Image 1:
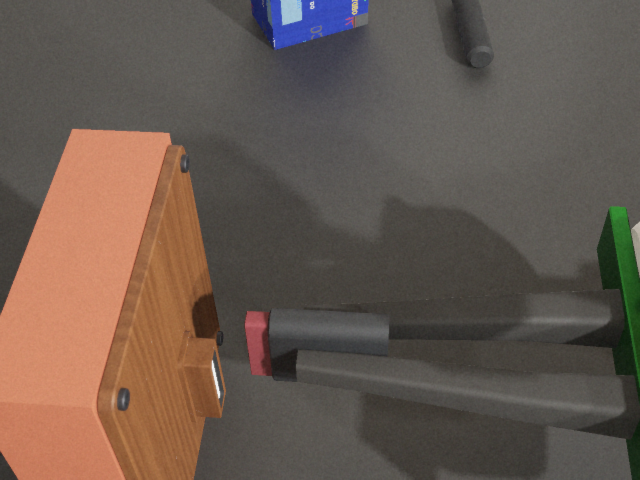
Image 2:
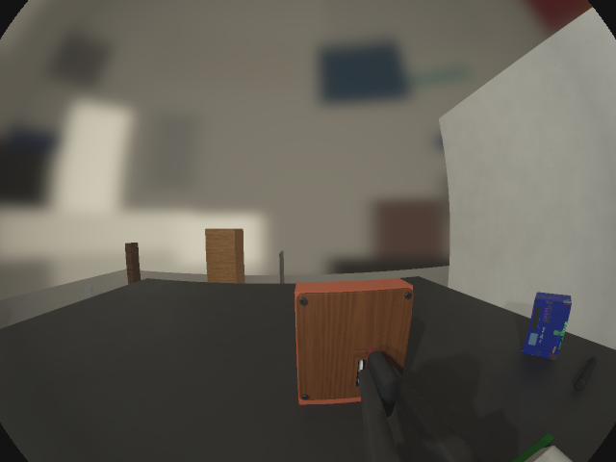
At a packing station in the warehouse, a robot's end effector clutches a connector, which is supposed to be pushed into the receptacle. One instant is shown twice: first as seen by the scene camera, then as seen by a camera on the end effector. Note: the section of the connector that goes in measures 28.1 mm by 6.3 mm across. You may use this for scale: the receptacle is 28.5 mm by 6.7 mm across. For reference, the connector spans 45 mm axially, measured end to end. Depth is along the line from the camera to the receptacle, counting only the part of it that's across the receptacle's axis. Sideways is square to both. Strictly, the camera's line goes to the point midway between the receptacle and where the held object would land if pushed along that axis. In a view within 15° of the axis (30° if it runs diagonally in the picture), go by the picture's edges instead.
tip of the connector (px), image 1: [249, 343]
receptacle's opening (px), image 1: [218, 379]
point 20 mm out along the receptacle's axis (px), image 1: [277, 383]
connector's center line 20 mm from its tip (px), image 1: [310, 347]
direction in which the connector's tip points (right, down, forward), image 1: [-1.00, -0.05, 0.08]
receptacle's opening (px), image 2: [361, 373]
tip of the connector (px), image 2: [370, 363]
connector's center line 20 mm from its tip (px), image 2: [377, 378]
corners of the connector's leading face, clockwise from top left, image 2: [368, 347], [376, 347], [371, 377], [363, 377]
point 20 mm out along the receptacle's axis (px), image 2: [366, 388]
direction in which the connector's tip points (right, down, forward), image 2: [0.00, -0.01, 1.00]
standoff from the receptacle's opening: 12 mm
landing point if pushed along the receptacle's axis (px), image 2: [366, 355]
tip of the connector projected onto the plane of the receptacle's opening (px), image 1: [213, 341]
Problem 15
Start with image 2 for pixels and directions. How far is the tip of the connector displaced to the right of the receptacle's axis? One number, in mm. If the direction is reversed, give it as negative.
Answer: 10
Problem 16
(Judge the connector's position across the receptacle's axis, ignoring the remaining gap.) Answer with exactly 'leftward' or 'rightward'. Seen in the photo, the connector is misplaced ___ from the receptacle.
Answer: rightward
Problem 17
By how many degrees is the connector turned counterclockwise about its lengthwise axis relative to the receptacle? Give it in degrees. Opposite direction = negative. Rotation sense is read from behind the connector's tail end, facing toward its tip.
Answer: -2.3
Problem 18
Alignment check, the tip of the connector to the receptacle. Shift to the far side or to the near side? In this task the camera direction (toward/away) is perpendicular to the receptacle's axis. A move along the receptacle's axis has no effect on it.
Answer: far side
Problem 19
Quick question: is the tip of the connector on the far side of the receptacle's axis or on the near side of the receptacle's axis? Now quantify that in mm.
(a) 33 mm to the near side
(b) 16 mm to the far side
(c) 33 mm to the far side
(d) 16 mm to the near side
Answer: d
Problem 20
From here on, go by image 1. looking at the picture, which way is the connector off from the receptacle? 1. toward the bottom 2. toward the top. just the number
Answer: 2
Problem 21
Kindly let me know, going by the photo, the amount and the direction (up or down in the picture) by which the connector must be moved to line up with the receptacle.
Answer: Down, 12 mm
